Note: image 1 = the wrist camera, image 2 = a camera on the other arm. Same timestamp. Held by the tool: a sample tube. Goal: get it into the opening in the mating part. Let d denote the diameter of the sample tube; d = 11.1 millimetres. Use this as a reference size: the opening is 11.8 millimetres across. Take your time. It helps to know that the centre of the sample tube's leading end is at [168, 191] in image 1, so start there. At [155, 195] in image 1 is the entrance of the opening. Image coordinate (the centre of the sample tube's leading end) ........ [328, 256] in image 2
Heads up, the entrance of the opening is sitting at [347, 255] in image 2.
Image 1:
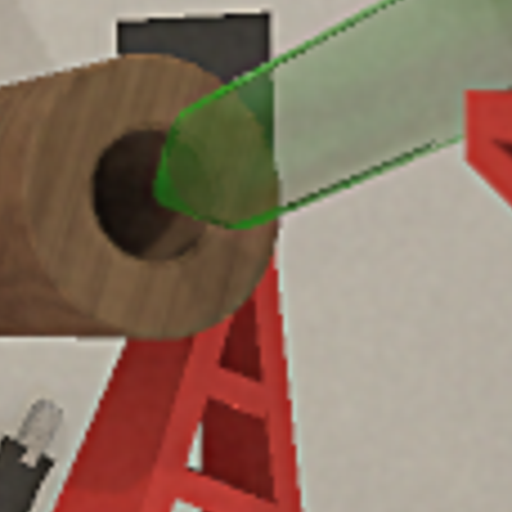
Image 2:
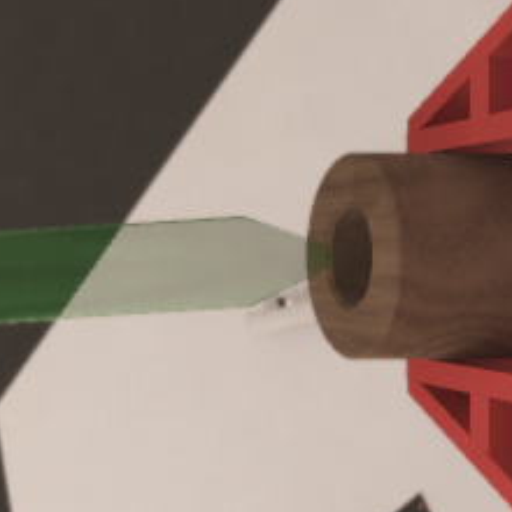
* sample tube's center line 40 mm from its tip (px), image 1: [450, 55]
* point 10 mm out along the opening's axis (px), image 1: [215, 188]
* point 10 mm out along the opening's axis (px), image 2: [267, 255]
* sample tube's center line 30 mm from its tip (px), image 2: [80, 272]
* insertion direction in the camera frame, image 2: [0.99, 0.00, 0.12]
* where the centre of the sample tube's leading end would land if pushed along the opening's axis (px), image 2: [346, 256]
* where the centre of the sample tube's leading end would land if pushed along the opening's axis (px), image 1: [155, 193]

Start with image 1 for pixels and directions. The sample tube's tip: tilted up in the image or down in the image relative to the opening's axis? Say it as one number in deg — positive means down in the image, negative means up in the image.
10

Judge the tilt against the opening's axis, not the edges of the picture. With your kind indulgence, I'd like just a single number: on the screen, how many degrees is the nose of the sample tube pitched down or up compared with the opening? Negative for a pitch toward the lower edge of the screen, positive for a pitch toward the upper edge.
-10°

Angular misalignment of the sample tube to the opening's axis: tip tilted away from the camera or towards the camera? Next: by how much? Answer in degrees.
towards, 1°

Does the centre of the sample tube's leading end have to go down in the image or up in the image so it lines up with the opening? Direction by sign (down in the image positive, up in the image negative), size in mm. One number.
0.1
